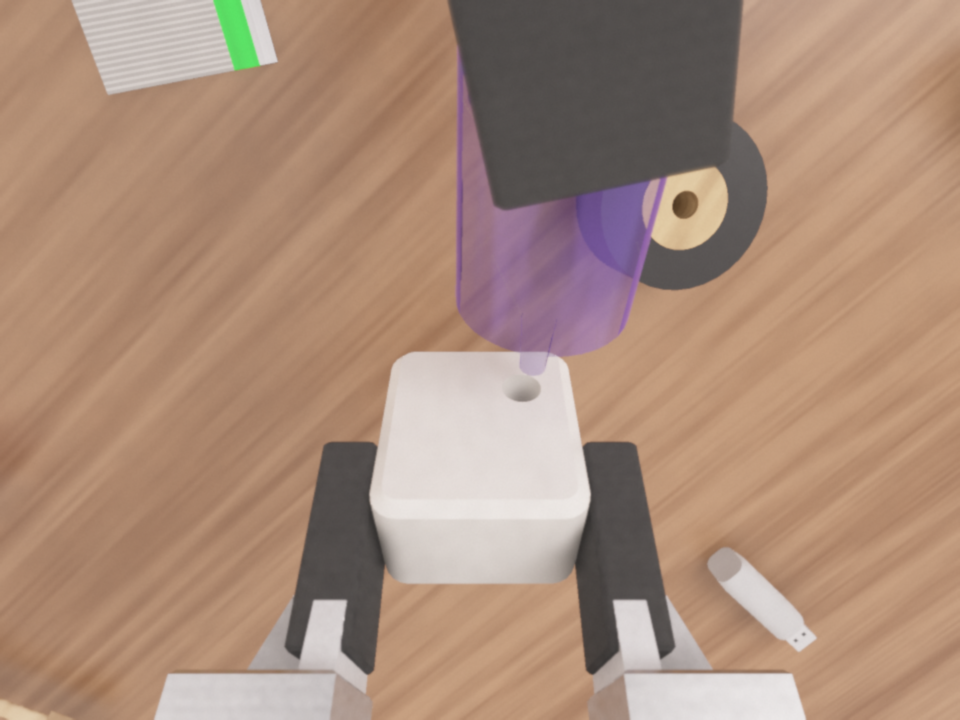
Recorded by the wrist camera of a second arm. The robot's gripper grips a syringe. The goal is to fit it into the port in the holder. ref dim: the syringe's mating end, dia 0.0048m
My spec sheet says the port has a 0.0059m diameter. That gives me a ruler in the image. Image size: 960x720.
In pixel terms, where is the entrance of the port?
(521, 388)
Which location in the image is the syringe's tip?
(532, 366)
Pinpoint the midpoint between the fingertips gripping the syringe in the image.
(576, 106)
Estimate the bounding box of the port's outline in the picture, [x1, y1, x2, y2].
[502, 374, 541, 402]
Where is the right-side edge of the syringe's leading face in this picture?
(545, 368)
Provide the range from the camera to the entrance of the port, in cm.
8.3 cm
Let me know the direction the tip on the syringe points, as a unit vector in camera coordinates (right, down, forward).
[-0.03, 0.73, 0.68]
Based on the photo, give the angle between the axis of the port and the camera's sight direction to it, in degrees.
45°
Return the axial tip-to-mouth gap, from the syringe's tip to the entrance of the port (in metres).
0.004 m
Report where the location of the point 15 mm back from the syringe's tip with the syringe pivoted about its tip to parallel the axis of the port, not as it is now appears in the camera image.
(539, 280)
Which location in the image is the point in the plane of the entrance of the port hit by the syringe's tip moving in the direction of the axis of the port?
(530, 386)
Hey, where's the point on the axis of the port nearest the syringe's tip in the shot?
(522, 368)
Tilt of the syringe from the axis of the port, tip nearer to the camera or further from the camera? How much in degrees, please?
further, 1°
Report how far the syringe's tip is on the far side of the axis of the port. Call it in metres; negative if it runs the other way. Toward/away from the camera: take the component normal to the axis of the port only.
+0.001
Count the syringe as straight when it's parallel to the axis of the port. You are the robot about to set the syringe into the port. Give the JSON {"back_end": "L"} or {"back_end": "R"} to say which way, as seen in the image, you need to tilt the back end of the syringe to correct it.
{"back_end": "L"}
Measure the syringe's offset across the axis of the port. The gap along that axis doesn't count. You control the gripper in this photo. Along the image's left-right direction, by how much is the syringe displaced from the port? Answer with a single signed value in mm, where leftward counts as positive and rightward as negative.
-1 mm
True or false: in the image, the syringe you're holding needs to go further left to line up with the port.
True
